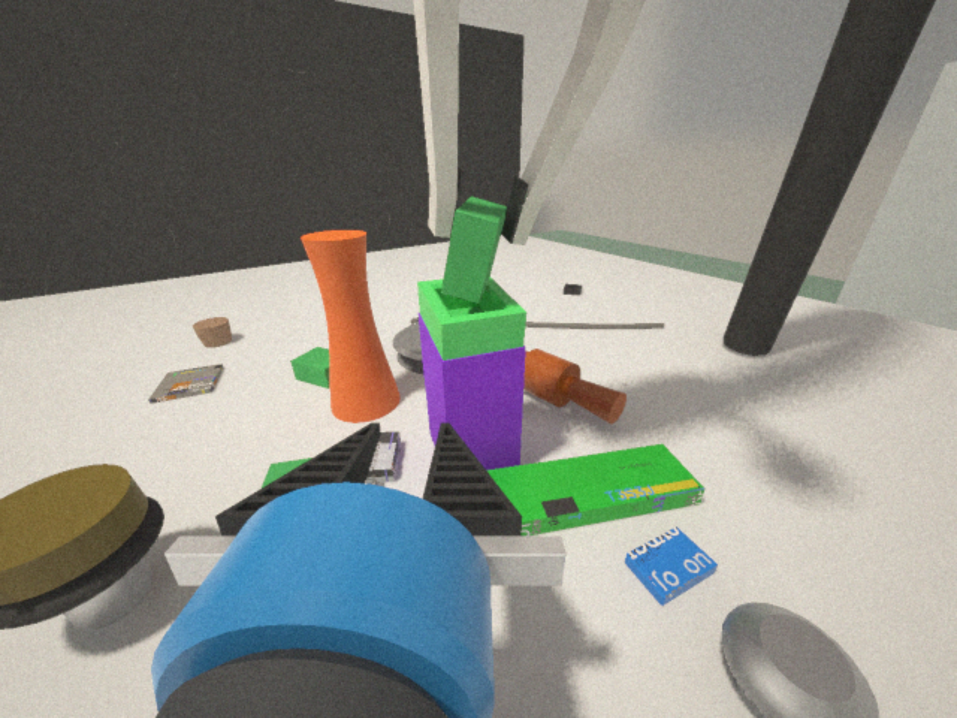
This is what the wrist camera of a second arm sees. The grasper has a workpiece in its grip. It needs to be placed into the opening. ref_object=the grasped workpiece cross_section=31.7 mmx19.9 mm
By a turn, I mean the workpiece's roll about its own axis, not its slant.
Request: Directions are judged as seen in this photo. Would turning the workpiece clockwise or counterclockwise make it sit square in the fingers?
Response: counterclockwise
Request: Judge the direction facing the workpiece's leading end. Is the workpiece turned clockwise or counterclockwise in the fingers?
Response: counterclockwise
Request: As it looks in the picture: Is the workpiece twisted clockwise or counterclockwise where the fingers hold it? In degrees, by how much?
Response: clockwise, 30.6°
